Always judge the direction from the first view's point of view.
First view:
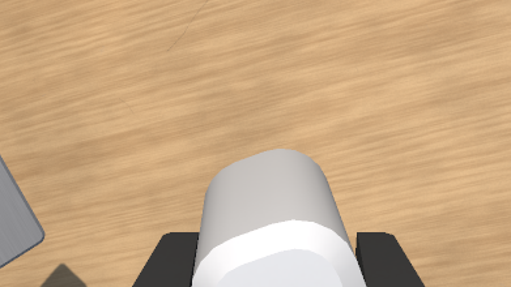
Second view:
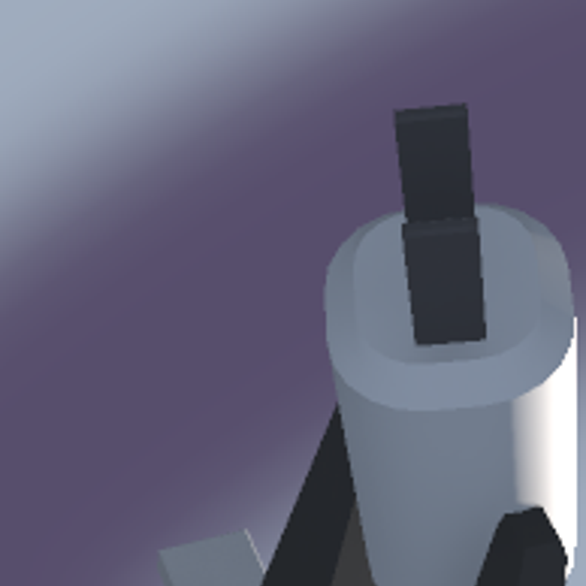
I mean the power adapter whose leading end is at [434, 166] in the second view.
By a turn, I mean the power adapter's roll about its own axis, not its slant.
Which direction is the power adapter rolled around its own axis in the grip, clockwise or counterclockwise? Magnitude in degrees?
counterclockwise, 20.0°
